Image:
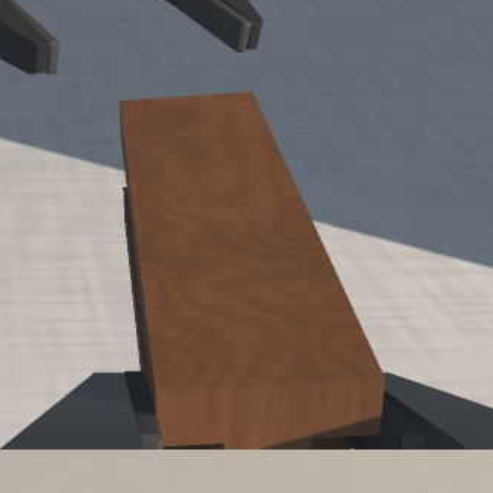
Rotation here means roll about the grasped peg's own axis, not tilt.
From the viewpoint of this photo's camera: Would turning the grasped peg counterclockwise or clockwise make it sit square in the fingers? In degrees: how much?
4 degrees clockwise
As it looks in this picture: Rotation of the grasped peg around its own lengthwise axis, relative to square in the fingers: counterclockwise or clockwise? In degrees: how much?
4 degrees counterclockwise
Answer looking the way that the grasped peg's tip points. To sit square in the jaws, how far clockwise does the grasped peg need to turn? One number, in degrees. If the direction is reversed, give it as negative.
4
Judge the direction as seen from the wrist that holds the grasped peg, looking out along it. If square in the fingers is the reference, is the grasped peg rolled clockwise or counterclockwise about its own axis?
Counterclockwise
